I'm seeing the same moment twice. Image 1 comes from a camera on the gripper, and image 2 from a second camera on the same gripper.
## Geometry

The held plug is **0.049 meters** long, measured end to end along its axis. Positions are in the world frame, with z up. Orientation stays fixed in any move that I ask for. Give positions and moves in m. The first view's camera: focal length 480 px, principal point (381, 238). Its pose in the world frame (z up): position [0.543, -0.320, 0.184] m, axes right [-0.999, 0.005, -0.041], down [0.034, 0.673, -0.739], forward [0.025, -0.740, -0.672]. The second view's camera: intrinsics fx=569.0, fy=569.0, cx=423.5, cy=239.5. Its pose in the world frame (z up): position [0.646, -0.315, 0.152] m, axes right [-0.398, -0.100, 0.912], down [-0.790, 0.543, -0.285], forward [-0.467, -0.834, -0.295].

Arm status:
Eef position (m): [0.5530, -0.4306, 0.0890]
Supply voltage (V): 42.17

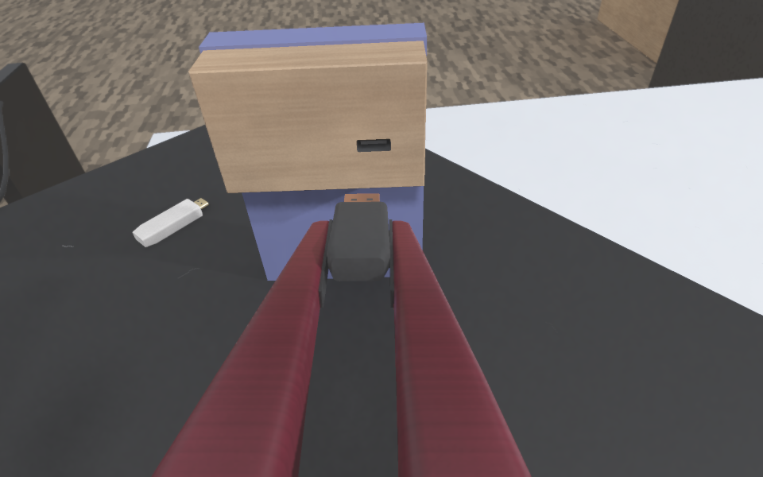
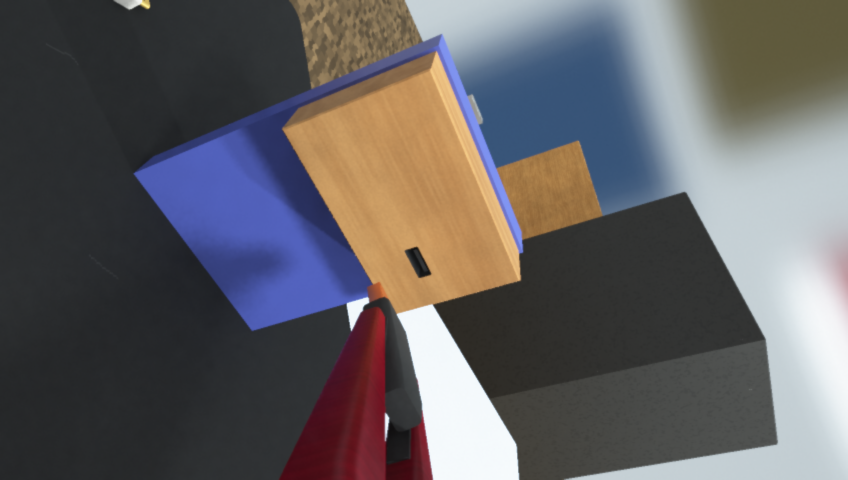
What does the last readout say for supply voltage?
42.17 V
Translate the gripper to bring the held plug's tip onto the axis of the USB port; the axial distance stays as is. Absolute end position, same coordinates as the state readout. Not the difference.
[0.5487, -0.4306, 0.0975]
